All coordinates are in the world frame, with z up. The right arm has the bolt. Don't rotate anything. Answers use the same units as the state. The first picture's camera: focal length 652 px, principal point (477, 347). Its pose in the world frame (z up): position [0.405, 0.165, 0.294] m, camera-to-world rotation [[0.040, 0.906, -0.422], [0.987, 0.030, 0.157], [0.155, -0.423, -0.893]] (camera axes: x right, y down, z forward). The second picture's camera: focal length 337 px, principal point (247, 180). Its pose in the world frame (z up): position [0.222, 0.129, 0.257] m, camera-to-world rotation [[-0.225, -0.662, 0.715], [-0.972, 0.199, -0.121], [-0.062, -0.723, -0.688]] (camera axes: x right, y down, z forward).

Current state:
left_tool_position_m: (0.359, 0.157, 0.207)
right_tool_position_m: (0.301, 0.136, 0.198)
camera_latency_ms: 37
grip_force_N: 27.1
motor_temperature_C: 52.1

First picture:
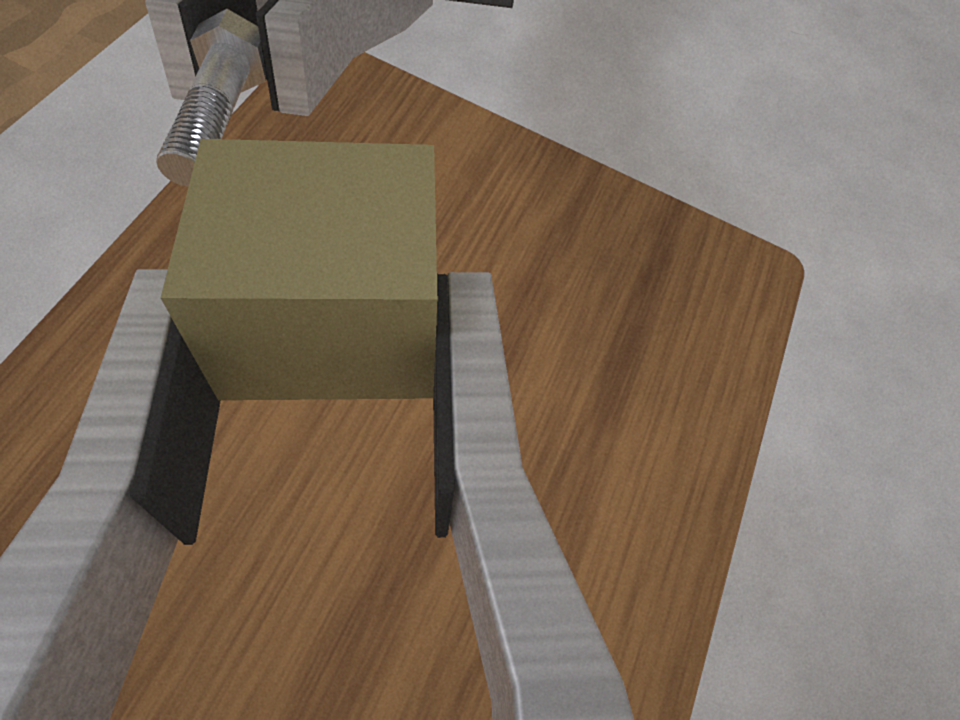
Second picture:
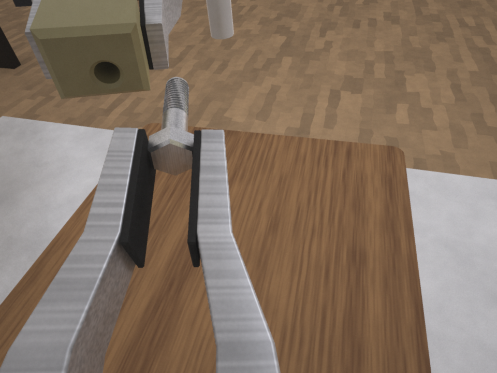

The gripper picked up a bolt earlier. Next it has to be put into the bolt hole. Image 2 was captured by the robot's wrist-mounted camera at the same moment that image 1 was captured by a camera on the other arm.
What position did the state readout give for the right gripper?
(0.301, 0.136, 0.198)
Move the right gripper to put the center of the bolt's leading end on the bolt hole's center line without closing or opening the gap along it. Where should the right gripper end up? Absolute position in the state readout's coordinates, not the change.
(0.301, 0.159, 0.201)
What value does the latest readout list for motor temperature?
52.1 C
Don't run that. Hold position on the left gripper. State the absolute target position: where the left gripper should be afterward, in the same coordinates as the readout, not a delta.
(0.359, 0.157, 0.207)
